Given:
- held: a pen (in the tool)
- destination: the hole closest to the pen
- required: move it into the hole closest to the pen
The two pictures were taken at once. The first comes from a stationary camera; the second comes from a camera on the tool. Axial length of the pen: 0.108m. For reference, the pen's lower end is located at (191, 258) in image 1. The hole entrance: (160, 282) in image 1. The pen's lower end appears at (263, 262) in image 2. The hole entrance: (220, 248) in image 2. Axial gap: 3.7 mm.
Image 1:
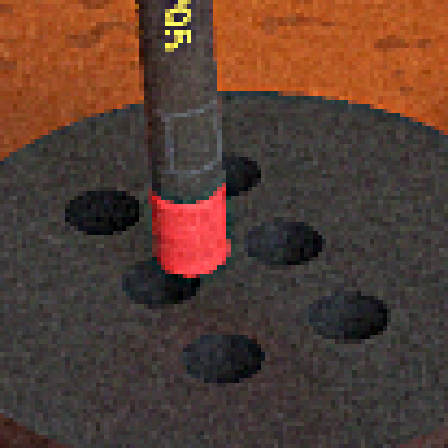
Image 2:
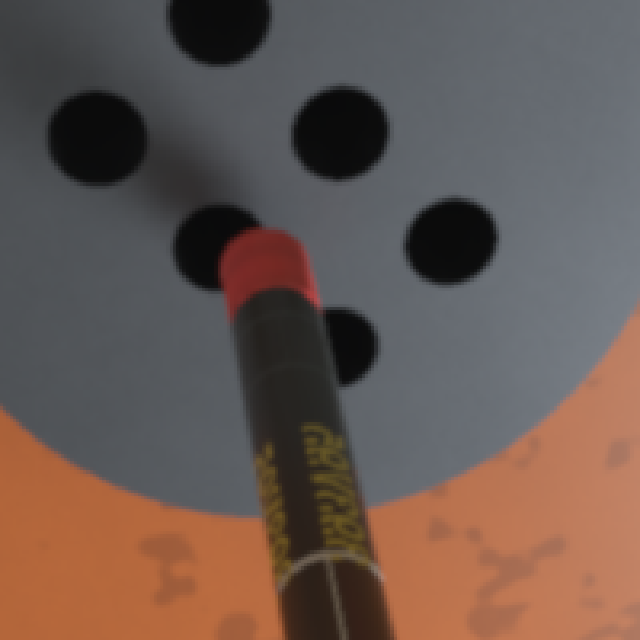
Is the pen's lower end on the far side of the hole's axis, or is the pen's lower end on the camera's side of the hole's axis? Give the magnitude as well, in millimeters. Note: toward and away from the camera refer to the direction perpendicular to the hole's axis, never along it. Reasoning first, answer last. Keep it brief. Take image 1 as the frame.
Image 1: leading end at (191, 258), hole at (160, 282)
Image 2: leading end at (263, 262), hole at (220, 248)
Let g be the gap along the axis, d the offset away from image 1's camera, and s the offset to the right in image 1
s ≈ 3.5 mm
In image 1 it looks 2.4 mm out along the axis: 0.8 g + 0.6 d = 2.4
In image 2 it looks 1.8 mm out along the axis: 0.45 g - 0.88 d - 0.17 s = 1.8
Solving: g = 3.6 mm, d = -0.9 mm
Answer: Camera's side, 0.9 mm
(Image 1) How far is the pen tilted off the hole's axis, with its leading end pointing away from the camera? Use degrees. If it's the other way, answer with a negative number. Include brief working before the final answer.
If it were straight, the pen would be seen about 54° from end-on
It's seen about 50° from end-on
Its tail end leans 54 - 50 = 4° towards the camera, so its leading end points away from the camera
Answer: 4
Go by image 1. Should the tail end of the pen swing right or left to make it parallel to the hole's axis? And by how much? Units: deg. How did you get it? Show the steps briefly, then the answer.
Leading end at (191, 258)
30 mm back along its center line: (176, 37)
If it were straight, that would be at (181, 27)
The difference has a component of 5.5 px left
At about 9.59 px/mm, that's 5.5 / 9.59 = 0.6 mm
Its tail end leans asin(0.6 / 30) = 1° that way, so its leading end points right
Answer: Right, 1°
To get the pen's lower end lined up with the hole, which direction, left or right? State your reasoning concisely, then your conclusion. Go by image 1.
Leading end at (191, 258), hole at (160, 282)
Gap along the axis ≈ 3.7 mm
Pushed straight in, it lands at (192, 285)
Its miss has a component of 31.9 px right
Scale that way ≈ 9.06 px/mm
Offset = 31.9 / 9.06 = 3.5 mm
Answer: Left
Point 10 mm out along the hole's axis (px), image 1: (157, 208)
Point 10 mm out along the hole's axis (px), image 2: (230, 300)
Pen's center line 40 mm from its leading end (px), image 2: (318, 533)
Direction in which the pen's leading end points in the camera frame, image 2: [-0.14, -0.68, 0.72]
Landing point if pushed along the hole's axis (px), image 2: (259, 243)
